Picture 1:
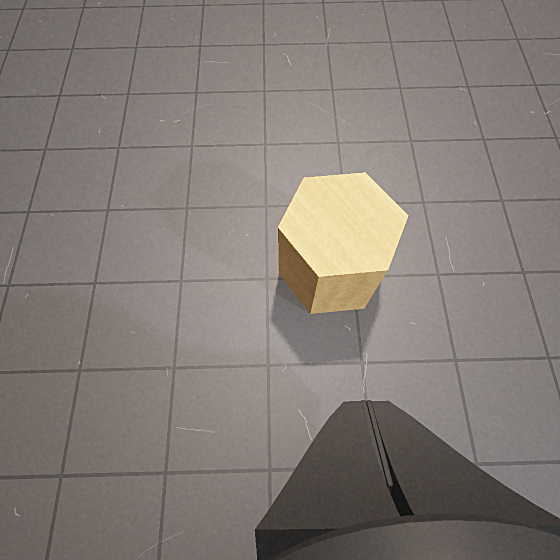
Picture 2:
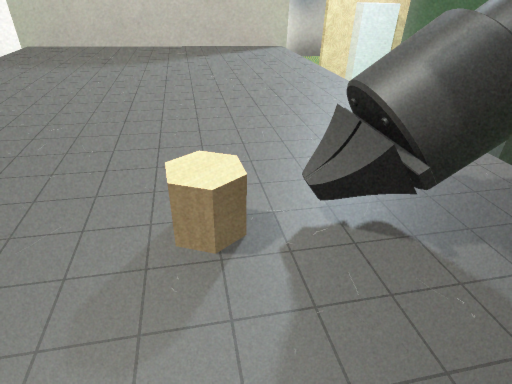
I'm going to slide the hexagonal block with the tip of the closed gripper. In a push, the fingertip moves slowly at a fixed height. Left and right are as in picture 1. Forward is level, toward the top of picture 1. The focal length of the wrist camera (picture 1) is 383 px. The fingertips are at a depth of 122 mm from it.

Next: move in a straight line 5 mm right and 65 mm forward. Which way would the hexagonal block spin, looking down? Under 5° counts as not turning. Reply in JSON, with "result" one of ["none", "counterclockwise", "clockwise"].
{"result": "counterclockwise"}
